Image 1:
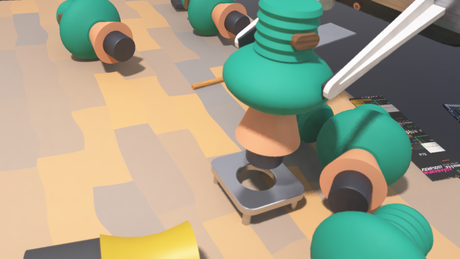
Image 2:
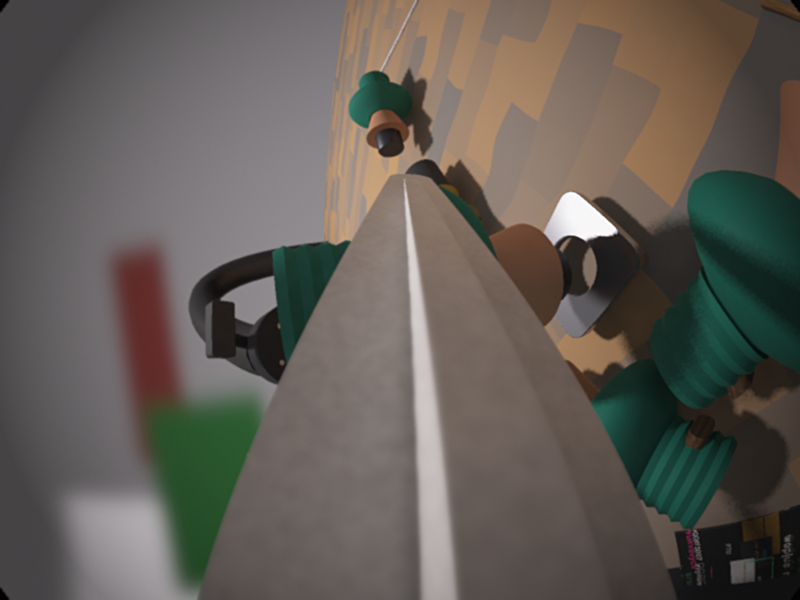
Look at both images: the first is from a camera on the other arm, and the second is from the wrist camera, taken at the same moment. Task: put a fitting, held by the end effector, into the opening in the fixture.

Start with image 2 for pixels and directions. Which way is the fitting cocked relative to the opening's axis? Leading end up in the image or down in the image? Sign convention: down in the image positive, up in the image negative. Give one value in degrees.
1
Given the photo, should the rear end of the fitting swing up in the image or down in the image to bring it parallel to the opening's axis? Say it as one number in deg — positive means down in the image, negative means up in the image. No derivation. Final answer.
1
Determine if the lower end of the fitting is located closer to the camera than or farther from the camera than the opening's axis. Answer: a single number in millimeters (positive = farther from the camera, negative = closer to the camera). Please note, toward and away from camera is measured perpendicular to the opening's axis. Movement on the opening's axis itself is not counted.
-0.1
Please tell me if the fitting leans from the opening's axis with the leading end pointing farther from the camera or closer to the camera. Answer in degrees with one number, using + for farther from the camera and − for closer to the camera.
1
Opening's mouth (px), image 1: (256, 176)
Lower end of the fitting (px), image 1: (263, 158)
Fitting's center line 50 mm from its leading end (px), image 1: (277, 80)
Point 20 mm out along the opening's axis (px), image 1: (261, 149)
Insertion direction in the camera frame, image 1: [-0.11, 0.82, 0.56]
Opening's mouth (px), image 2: (571, 265)
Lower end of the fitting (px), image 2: (550, 274)
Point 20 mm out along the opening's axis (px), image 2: (539, 269)
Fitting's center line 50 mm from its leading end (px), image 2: (431, 289)
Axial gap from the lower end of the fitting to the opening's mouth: 14.5 mm
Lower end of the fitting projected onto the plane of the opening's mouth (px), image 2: (572, 271)
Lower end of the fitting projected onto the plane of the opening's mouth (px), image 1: (260, 177)
